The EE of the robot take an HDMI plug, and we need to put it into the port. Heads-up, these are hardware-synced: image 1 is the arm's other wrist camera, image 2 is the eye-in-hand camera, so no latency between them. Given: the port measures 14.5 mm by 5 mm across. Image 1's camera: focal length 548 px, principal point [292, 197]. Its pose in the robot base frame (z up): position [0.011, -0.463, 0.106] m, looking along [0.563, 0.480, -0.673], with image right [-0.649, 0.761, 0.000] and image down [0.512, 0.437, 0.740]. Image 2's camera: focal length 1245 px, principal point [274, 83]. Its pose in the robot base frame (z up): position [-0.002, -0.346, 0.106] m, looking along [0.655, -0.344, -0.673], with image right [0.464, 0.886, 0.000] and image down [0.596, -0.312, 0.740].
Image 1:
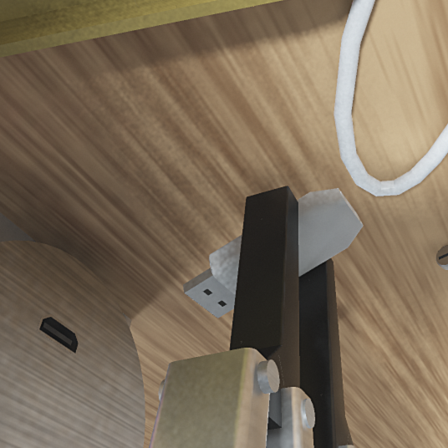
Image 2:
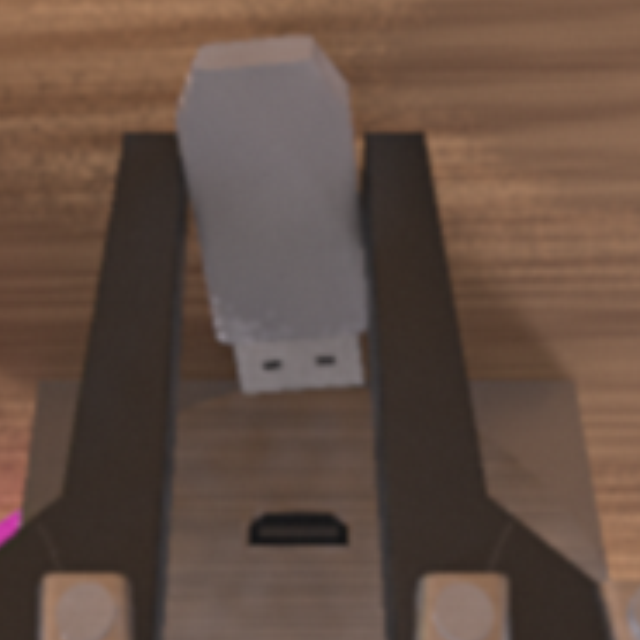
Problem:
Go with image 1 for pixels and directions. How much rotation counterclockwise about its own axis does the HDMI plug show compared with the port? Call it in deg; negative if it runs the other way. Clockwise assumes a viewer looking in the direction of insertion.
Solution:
0
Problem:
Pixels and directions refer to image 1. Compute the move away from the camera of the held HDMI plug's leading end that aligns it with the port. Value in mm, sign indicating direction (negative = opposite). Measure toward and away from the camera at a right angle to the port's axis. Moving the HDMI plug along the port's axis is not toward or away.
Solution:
-0.5
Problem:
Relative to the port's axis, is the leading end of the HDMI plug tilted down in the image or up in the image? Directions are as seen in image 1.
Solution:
down
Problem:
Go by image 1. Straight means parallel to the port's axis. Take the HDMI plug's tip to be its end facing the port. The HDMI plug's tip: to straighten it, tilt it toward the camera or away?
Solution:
Away, by 4°.
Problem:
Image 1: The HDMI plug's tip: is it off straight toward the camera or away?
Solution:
Toward, by 4°.
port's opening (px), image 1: [60, 333]
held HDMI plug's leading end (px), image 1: [199, 299]
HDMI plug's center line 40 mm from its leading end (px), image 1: [335, 216]
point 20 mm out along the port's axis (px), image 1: [122, 319]
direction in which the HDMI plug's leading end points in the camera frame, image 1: [-0.84, 0.52, 0.15]
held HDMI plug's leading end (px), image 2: [303, 376]
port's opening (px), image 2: [298, 529]
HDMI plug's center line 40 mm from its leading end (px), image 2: [260, 88]
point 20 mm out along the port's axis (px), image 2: [300, 467]
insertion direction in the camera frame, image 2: [0.00, 0.67, 0.74]
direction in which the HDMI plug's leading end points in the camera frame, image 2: [0.12, 0.85, 0.51]
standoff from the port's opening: 42.6 mm
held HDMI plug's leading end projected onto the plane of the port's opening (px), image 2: [298, 524]
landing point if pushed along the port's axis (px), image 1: [61, 330]
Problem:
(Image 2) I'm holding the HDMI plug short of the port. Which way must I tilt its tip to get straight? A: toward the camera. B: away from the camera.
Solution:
B
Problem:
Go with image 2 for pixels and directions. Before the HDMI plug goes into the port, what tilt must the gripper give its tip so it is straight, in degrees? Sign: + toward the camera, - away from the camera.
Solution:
-16°
